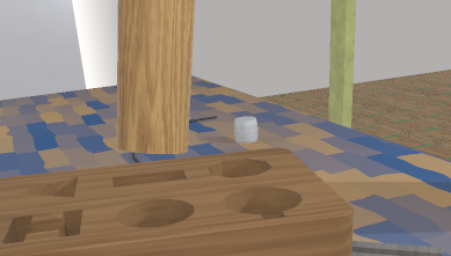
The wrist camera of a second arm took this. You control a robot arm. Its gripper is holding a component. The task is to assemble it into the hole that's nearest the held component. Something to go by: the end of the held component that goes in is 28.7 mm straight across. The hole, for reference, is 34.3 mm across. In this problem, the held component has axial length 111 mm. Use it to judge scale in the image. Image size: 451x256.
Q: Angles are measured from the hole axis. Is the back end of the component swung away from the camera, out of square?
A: Yes
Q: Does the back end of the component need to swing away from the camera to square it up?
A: No
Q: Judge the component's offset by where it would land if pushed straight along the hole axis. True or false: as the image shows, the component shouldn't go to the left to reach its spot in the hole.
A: False
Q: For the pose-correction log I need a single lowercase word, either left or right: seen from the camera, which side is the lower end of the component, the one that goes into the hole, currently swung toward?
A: left
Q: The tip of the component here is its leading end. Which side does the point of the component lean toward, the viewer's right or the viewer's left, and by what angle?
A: The viewer's left, 9°
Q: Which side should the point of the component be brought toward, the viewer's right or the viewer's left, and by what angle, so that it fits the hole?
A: The viewer's right, 9°
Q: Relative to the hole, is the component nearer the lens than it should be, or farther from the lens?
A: Nearer
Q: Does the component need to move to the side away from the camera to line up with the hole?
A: Yes
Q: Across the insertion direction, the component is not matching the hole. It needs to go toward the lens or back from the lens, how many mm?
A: Back from the lens, 6 mm.
